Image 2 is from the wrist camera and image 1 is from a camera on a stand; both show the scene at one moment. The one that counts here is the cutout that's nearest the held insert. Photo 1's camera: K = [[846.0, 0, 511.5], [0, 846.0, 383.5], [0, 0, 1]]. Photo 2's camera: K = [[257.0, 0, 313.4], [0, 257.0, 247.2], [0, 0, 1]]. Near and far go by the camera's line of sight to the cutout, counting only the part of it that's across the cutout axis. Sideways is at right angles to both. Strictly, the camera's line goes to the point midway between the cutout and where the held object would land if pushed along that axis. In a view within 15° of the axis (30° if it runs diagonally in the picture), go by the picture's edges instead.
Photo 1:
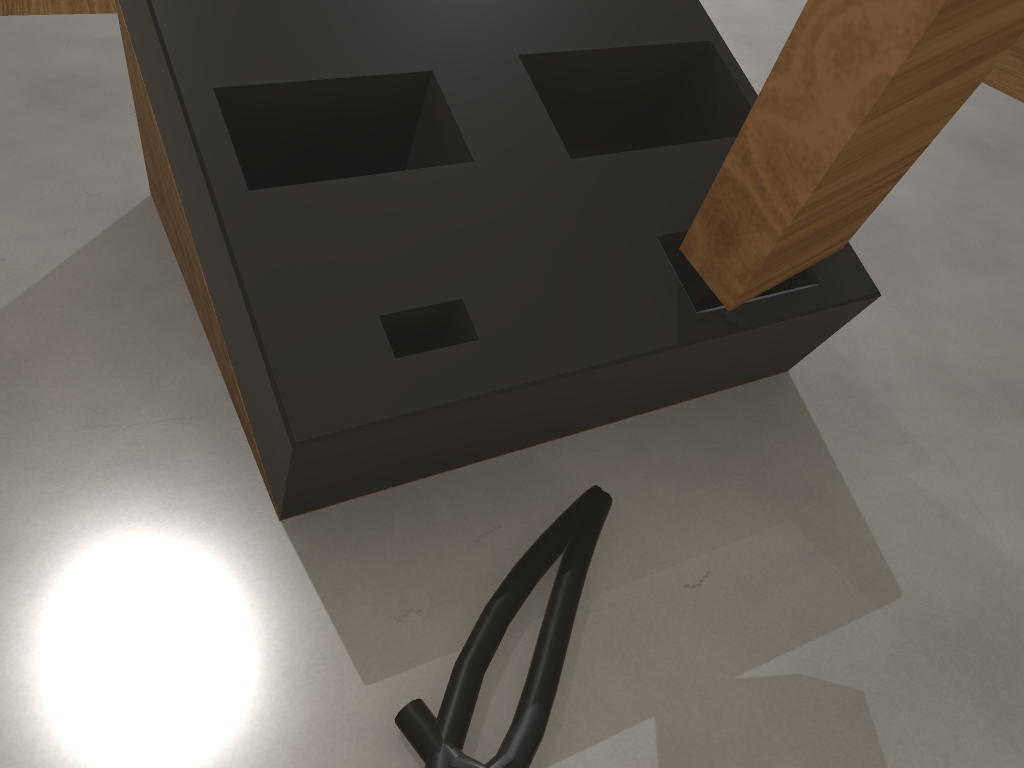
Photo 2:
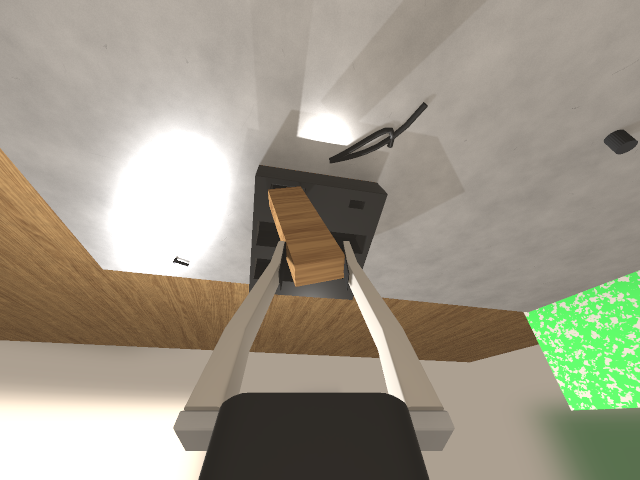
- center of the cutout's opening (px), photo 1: [740, 260]
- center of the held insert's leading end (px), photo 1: [762, 248]
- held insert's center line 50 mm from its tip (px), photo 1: [866, 94]
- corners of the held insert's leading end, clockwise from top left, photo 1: [679, 248], [792, 190], [842, 248], [728, 311]
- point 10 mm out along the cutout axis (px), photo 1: [763, 235]
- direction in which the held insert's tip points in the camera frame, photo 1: [-0.10, 0.40, 0.91]
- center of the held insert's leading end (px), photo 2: [284, 196]
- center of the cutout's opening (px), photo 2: [287, 195]
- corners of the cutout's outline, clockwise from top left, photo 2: [271, 184], [305, 189], [302, 205], [270, 201]
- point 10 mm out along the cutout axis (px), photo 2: [287, 198]
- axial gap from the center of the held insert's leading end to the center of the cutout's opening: 5.0 mm
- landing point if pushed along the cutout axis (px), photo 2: [284, 194]
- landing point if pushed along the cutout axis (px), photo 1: [750, 260]

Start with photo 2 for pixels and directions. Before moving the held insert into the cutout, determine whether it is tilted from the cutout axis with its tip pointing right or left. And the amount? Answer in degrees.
left, 11°

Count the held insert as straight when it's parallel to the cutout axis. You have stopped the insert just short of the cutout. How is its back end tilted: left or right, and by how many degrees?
Right, 11°

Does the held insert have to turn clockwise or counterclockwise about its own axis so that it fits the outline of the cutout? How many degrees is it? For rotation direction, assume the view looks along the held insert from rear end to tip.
clockwise, 10°

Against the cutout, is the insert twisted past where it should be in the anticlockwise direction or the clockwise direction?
anticlockwise

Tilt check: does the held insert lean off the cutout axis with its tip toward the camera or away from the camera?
toward
